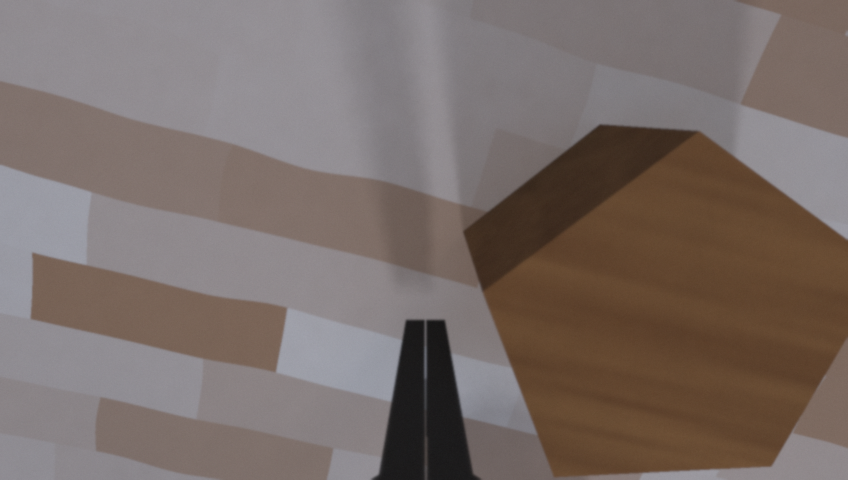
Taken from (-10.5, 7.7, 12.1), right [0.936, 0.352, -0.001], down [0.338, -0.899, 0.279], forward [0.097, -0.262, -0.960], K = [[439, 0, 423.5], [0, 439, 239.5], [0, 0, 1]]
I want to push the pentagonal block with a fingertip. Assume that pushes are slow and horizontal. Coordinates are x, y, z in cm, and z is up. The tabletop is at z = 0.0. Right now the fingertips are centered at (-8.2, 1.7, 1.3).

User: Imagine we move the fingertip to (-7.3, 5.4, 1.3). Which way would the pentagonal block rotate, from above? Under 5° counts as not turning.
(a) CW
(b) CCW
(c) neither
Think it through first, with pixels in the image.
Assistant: The push goes from (425, 357) to (509, 247).
In the image, it goes mostly up.
The center of mass is at (626, 294). Projected to the push's height, it's at (611, 280).
The push's line passes left of the center of mass.
Pushing up, left of the center of mass, turns it clockwise.
Answer: a
